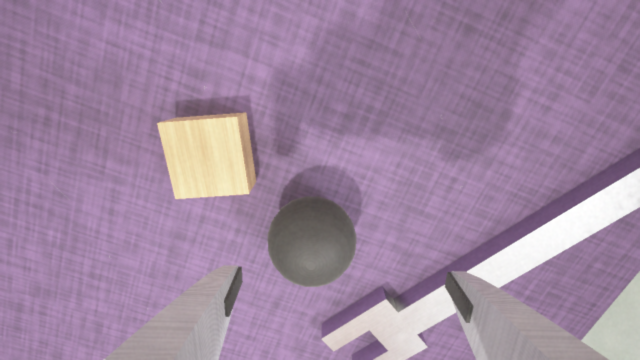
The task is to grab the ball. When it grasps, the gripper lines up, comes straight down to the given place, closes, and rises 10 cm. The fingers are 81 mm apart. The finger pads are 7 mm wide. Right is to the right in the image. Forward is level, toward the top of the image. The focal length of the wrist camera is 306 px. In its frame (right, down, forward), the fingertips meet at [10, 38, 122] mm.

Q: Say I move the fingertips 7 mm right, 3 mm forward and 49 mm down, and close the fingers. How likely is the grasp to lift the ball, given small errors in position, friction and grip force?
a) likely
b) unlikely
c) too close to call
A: b

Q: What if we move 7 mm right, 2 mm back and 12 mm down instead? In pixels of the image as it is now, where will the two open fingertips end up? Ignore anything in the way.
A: [266, 260] and [451, 265]

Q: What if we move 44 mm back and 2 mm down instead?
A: [251, 355] and [431, 359]

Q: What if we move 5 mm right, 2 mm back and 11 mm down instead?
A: [260, 261] and [446, 266]

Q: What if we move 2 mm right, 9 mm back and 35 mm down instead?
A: [263, 246] and [420, 250]

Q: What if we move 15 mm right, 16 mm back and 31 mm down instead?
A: [289, 263] and [447, 267]

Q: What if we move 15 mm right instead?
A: [279, 273] and [481, 279]

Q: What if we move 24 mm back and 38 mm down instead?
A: [263, 267] and [412, 271]

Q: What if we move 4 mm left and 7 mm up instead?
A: [227, 285] and [442, 290]
